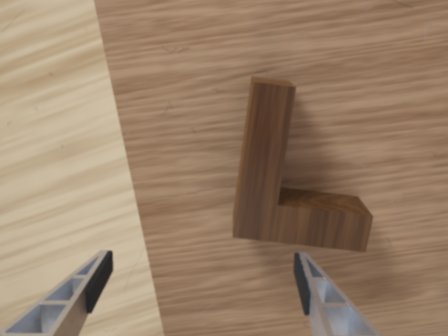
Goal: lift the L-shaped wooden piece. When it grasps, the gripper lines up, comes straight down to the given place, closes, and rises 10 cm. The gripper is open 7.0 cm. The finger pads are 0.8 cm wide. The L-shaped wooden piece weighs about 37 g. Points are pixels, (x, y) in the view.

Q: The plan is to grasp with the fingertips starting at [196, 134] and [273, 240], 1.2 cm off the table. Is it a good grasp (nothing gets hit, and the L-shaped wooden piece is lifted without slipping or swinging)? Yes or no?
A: No
